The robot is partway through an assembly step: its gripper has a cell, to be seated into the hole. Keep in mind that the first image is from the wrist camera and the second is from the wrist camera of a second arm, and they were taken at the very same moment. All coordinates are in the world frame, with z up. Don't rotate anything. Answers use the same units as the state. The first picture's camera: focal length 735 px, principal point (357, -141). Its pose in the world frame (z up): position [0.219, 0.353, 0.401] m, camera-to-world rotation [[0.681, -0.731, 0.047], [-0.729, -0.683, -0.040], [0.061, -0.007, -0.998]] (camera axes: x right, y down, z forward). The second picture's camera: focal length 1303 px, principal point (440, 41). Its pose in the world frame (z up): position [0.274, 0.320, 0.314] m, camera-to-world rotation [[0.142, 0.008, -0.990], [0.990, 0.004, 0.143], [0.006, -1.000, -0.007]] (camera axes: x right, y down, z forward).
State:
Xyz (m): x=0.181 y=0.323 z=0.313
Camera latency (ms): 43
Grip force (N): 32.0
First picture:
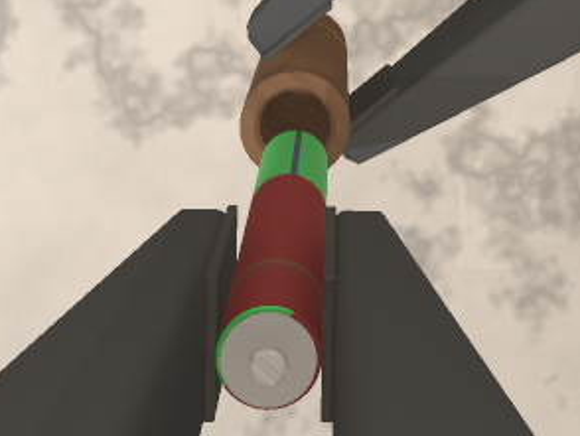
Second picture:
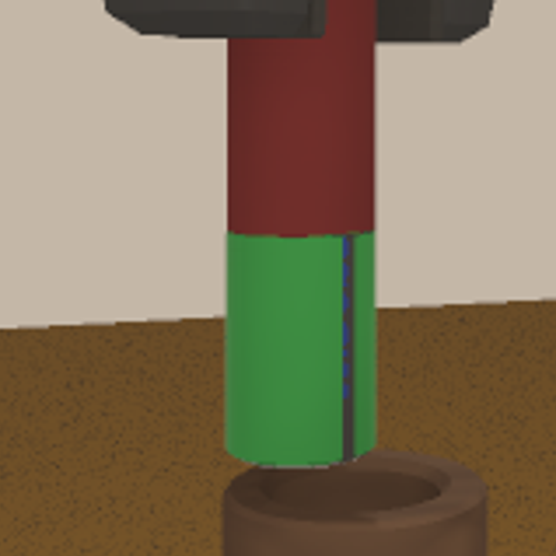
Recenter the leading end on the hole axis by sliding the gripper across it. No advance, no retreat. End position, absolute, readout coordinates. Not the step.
x=0.185 y=0.327 z=0.313
